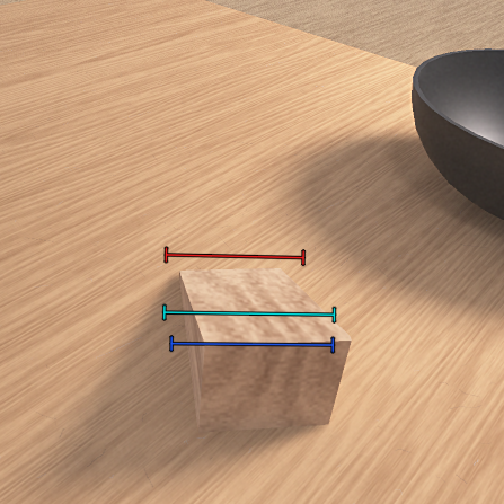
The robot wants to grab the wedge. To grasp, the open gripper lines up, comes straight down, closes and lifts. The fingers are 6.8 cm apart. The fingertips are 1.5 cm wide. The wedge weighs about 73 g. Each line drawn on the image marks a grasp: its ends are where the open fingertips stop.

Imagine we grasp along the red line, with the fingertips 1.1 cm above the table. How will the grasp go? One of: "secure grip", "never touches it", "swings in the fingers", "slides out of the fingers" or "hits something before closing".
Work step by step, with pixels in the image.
Open fingertips: (166, 254) and (303, 257)
Way in: clear.
Between the pads: nothing. They close 0.4 cm short of it.
Answer: never touches it
